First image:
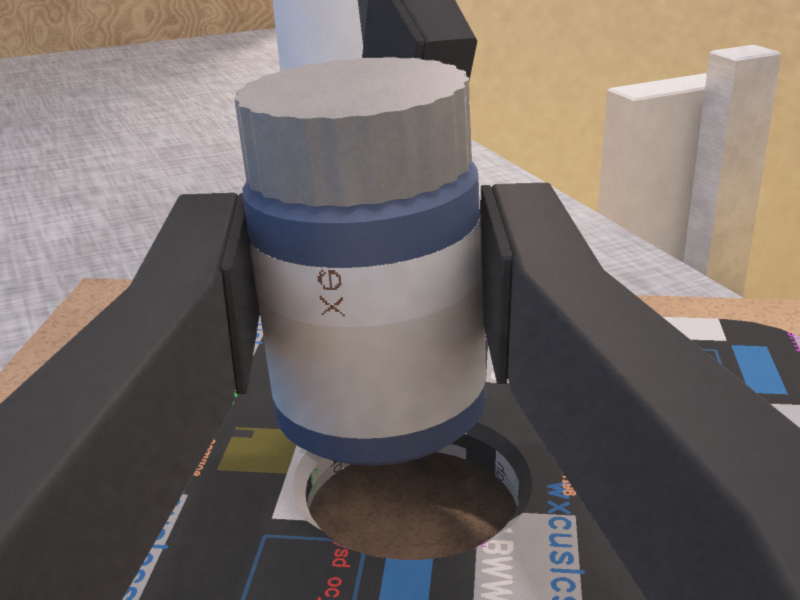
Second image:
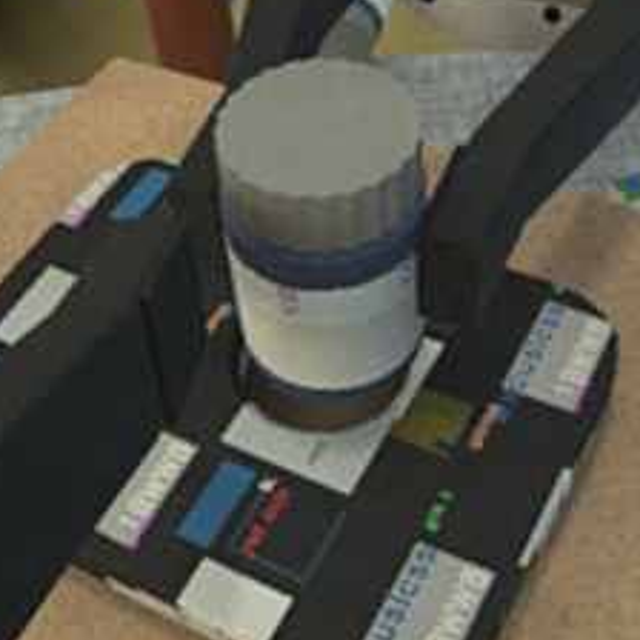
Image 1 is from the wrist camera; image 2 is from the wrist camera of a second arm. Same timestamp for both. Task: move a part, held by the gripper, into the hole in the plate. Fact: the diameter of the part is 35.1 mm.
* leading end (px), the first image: (381, 409)
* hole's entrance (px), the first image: (412, 477)
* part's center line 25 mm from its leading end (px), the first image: (369, 274)
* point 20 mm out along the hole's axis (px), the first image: (410, 377)
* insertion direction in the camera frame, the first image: [0.02, 0.89, 0.46]
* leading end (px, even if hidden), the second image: (335, 333)
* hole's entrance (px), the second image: (324, 353)
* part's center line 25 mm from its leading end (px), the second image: (328, 248)
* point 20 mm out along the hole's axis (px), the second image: (314, 290)
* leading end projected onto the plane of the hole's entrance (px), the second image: (340, 369)
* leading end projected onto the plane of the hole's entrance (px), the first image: (383, 467)
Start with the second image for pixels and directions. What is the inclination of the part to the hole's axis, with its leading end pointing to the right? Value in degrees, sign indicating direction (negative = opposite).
-2
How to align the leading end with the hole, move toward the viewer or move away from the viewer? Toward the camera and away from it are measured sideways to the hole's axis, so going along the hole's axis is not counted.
away
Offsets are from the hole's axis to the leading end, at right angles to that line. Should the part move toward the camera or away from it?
away
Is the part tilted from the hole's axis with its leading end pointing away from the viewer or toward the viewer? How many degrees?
2° away
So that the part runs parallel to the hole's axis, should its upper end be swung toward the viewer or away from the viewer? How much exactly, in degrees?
2° away
